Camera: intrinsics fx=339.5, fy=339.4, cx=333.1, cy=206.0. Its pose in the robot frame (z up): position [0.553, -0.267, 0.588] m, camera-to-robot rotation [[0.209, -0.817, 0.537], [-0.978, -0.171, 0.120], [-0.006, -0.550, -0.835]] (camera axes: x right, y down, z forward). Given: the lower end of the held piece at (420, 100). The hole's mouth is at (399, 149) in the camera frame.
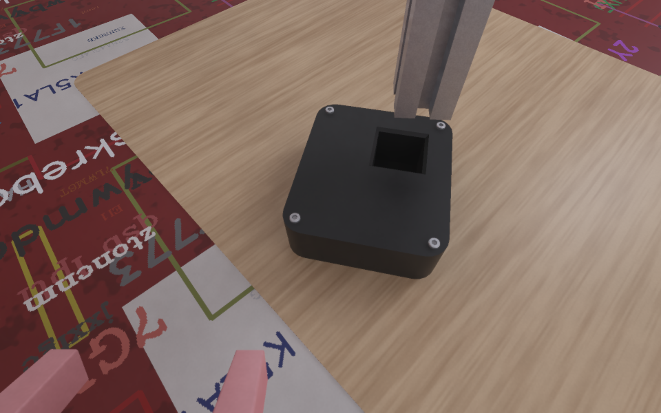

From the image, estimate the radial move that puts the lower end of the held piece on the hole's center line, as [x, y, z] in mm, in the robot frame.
[-3.0, 3.6, 0.0]
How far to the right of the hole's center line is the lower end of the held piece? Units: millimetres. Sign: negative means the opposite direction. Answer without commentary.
+3
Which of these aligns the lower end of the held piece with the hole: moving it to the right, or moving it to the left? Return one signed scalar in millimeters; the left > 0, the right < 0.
+3
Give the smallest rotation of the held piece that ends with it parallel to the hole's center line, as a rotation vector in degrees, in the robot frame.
[0, 0, 0]
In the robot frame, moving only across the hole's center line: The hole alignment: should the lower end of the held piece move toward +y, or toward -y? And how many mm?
+y, 4 mm
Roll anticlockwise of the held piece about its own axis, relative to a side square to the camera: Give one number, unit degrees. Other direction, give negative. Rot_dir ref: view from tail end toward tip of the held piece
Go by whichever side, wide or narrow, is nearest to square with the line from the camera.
+12.8
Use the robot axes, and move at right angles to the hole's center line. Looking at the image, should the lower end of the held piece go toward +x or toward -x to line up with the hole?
-x
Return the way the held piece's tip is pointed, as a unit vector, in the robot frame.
[0.00, 0.00, -1.00]
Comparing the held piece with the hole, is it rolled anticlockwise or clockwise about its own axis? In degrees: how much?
anticlockwise, 7.5°
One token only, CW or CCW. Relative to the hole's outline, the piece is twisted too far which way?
CCW
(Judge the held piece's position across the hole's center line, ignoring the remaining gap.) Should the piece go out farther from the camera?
No
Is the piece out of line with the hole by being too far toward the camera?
No
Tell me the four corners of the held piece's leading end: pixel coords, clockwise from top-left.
(393, 82), (444, 84), (450, 120), (394, 117)
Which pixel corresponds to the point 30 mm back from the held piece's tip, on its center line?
(441, 19)
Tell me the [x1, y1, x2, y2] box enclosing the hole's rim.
[372, 129, 425, 171]
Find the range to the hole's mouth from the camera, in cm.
15.1 cm
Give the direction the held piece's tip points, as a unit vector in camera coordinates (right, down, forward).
[0.01, 0.55, 0.83]
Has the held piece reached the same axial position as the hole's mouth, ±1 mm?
no
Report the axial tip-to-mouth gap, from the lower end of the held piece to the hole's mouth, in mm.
24 mm
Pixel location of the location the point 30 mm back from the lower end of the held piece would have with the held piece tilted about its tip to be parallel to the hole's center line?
(441, 19)
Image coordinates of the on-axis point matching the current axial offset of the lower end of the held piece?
(410, 104)
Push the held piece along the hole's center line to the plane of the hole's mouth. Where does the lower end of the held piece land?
(409, 145)
